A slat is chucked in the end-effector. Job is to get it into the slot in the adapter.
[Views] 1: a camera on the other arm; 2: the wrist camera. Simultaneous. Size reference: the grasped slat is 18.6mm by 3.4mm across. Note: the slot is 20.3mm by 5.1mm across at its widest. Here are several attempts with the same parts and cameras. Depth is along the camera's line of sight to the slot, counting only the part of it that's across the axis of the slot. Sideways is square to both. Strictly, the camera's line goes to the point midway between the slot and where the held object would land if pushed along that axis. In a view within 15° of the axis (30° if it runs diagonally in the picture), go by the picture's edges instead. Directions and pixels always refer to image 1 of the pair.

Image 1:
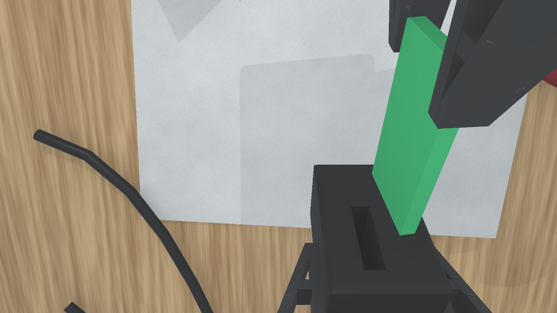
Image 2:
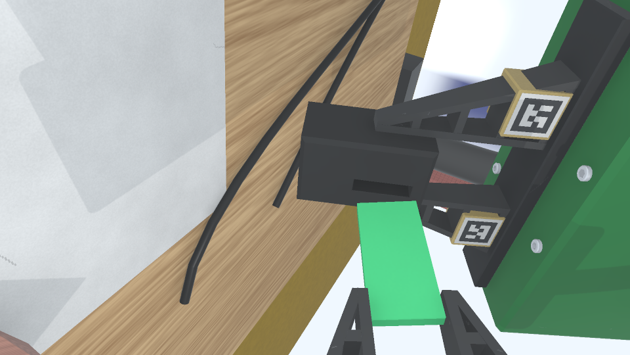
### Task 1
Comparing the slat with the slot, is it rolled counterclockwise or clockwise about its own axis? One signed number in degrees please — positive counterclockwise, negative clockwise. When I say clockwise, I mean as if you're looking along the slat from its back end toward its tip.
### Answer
8
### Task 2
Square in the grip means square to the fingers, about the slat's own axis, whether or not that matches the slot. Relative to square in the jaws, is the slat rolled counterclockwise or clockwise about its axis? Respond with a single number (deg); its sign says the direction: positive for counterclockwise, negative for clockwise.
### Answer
5
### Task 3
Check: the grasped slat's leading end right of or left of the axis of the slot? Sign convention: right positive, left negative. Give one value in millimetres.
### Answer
3.6
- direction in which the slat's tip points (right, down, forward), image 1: [0.02, 0.72, 0.69]

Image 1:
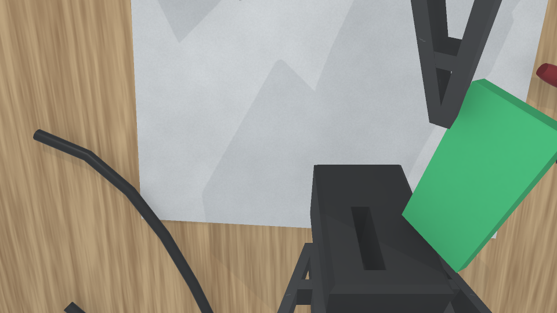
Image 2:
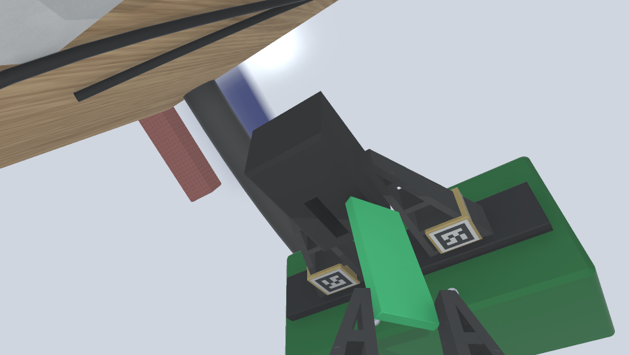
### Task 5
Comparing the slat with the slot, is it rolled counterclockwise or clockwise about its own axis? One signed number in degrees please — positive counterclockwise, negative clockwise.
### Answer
28
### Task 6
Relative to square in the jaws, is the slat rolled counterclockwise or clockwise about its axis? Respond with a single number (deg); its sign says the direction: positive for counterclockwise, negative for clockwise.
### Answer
-26
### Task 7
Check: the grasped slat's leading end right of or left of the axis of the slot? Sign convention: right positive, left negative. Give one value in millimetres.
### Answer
14.9
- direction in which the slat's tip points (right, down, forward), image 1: [-0.11, 0.74, 0.66]
